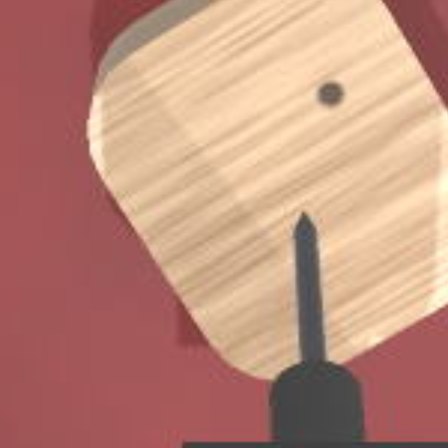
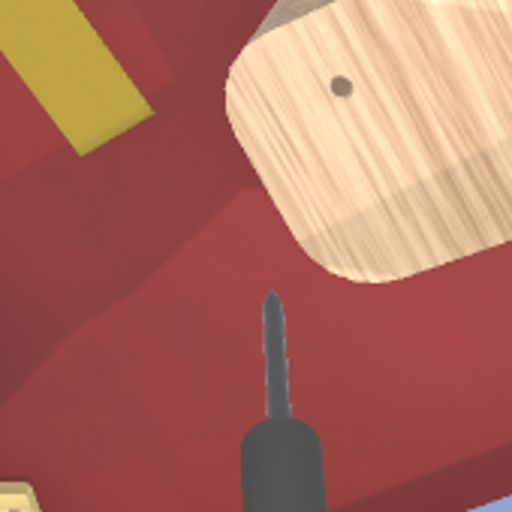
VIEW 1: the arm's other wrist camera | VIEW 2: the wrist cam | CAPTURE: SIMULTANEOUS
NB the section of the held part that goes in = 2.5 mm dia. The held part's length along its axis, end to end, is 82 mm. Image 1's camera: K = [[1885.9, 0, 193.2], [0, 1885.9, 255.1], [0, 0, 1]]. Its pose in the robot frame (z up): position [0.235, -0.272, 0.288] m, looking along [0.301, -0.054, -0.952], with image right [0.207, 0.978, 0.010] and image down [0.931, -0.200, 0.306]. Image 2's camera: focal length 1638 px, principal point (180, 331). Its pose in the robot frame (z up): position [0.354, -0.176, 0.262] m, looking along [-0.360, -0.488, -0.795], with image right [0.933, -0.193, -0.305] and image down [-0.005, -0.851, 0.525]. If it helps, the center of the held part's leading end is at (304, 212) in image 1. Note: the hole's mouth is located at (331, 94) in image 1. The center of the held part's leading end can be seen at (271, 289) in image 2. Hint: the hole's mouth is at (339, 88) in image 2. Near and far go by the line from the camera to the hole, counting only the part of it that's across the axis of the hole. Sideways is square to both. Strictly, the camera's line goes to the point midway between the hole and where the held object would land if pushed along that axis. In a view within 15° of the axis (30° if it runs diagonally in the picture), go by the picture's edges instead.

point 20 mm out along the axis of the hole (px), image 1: (344, 132)
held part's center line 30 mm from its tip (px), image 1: (315, 392)
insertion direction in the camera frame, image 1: [-0.01, -0.31, 0.95]
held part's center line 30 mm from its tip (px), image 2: (280, 445)
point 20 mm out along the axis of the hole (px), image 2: (305, 150)
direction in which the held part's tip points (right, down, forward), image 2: [0.01, -0.57, 0.82]
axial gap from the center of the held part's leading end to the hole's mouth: 44.9 mm
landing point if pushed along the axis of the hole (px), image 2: (353, 131)
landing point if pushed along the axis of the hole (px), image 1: (281, 112)
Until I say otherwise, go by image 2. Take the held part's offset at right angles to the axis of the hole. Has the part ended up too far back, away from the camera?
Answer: Yes
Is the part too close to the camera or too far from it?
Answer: Too far
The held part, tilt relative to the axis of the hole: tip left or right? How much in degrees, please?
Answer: left, 16°
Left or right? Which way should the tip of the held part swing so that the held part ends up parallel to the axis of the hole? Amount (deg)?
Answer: right, 16°
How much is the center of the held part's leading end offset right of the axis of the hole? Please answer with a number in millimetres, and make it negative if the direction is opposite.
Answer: 4.6
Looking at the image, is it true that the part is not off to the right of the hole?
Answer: No
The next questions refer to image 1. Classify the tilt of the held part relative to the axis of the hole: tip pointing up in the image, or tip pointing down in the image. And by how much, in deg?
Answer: up, 17°
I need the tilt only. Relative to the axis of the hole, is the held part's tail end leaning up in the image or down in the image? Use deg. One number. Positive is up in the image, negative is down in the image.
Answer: -17
